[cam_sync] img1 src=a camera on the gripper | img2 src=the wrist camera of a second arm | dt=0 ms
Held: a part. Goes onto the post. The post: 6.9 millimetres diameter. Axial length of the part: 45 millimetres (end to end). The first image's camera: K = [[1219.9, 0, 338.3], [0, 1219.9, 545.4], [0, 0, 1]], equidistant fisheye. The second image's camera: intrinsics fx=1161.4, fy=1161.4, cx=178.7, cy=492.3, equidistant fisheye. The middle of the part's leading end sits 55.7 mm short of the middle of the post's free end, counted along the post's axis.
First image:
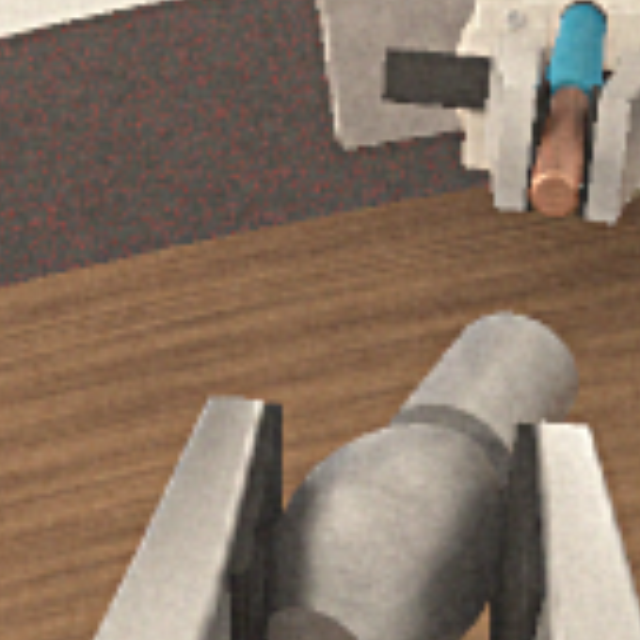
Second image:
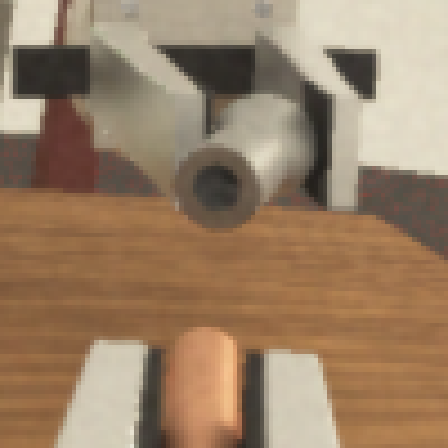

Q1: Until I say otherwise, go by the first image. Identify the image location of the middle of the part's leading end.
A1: (516, 371)

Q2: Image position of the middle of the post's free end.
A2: (553, 195)

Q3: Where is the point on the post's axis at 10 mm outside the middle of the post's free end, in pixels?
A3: (548, 222)

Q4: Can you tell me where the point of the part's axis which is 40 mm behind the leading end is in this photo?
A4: (343, 615)

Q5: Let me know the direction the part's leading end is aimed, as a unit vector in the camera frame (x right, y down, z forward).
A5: [0.44, -0.58, 0.69]

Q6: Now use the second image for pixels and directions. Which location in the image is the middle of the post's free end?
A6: (205, 356)

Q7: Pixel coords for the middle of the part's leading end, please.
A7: (216, 188)

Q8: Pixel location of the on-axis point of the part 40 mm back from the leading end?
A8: (271, 138)

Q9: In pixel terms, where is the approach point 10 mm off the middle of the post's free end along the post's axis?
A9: (207, 320)

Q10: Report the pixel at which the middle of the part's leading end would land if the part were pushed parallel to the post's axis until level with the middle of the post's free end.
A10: (208, 334)

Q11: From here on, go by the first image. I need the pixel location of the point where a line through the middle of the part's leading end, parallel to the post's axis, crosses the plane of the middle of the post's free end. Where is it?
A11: (553, 179)

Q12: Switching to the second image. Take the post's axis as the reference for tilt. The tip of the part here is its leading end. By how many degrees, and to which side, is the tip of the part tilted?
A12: 13° to the left

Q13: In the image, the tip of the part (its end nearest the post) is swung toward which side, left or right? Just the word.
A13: left

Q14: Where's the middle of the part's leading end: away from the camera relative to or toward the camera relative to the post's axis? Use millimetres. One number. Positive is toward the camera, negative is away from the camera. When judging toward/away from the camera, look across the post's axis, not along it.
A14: 2.6

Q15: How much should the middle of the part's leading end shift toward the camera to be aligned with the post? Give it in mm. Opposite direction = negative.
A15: -2.6

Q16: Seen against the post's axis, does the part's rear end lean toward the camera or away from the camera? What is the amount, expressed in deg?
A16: away, 1°
